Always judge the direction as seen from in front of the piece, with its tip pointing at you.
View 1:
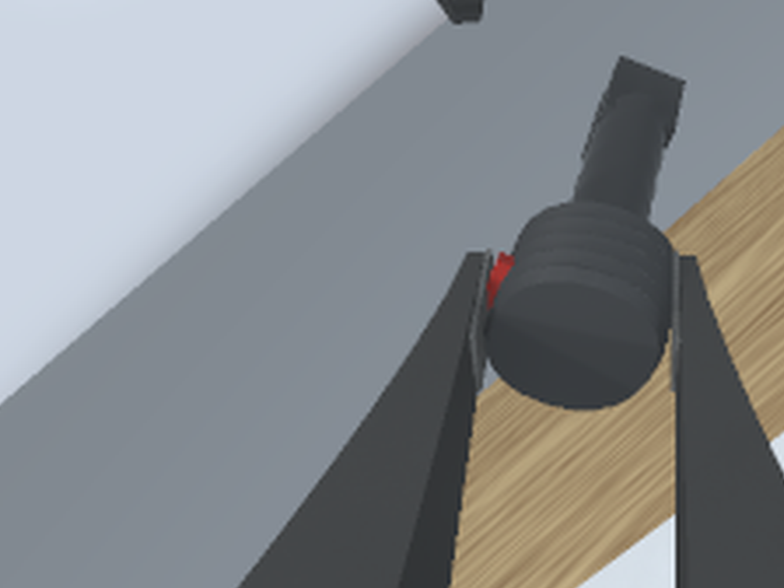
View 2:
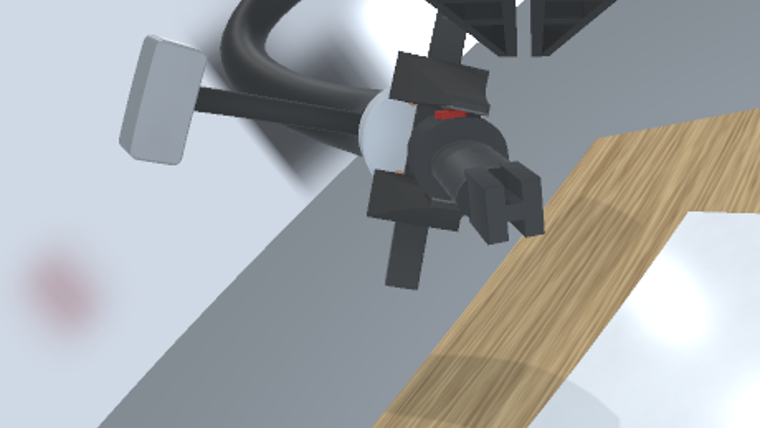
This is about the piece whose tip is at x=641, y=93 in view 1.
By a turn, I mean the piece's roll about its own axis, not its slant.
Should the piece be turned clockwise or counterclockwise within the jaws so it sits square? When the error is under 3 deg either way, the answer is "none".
Clockwise
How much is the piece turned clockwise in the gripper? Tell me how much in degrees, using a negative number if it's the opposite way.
-19
